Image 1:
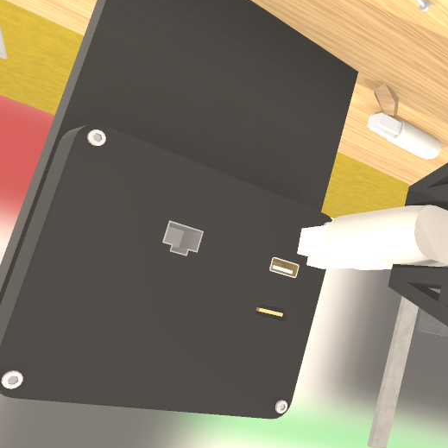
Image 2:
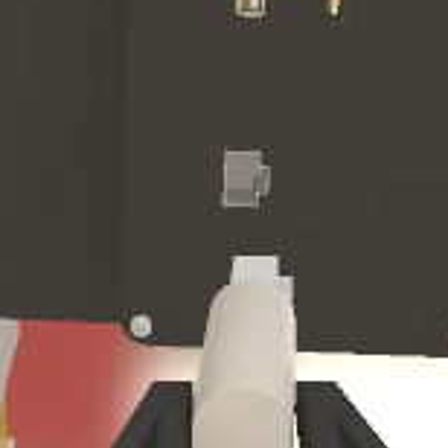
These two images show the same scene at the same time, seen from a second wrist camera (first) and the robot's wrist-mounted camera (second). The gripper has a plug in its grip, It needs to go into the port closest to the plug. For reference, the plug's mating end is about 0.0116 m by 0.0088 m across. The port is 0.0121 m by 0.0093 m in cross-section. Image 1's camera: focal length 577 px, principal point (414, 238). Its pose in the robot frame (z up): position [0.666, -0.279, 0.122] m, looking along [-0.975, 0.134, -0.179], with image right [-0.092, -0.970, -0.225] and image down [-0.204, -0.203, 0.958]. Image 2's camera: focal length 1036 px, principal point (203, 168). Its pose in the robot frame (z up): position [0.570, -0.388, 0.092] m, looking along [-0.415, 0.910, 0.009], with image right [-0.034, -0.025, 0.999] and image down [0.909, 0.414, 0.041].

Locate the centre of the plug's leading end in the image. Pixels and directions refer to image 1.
(317, 246)
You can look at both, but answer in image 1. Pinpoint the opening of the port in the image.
(183, 236)
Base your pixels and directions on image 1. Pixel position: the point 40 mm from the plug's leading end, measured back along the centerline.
(424, 236)
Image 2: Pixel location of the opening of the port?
(241, 179)
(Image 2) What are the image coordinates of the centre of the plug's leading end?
(255, 290)
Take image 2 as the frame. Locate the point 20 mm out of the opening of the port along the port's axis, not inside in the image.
(244, 201)
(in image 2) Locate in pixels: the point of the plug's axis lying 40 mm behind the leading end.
(243, 425)
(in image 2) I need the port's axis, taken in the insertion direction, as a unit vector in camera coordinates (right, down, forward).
[0.00, -0.22, 0.97]
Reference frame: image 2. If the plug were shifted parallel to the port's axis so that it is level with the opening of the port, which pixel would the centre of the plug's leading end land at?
(239, 174)
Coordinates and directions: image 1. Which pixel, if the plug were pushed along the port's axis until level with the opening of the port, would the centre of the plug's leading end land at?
(186, 236)
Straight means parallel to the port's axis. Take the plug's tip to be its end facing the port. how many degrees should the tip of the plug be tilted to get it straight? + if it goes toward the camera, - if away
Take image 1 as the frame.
+3°
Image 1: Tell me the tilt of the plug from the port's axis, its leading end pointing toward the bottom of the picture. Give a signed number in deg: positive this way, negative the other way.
5
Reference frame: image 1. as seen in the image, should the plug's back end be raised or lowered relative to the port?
it should be lowered.
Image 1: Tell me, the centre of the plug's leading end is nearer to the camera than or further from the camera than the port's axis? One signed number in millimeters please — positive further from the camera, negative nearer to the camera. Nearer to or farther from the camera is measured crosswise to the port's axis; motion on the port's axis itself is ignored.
1.2
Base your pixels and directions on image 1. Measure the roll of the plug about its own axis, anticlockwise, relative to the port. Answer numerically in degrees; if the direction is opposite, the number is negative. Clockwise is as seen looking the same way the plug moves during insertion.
2
